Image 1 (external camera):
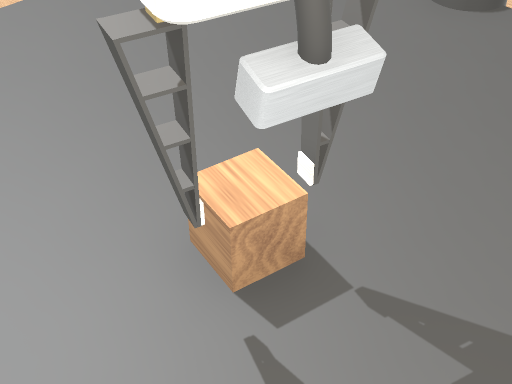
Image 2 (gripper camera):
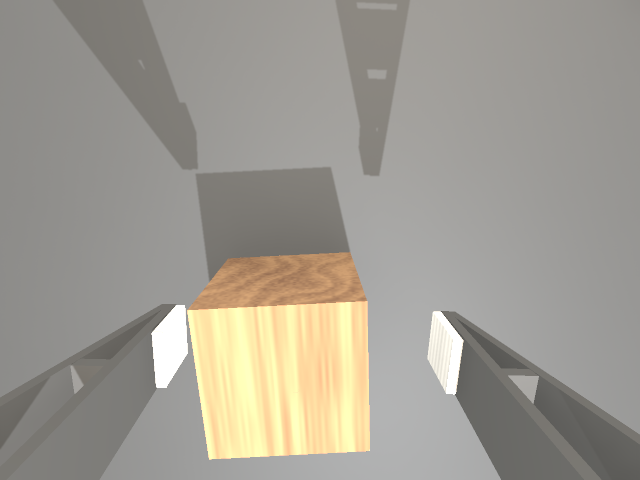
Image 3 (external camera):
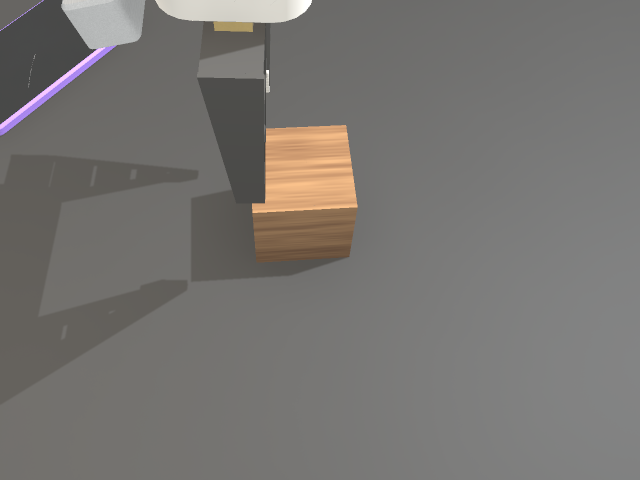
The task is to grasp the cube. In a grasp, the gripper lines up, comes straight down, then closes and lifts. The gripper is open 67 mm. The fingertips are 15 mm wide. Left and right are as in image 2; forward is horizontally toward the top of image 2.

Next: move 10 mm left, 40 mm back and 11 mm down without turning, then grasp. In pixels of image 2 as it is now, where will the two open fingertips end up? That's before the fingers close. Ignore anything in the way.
[179, 423] and [381, 427]

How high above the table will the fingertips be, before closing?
57 mm

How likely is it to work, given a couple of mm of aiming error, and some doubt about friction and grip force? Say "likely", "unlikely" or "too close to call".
too close to call
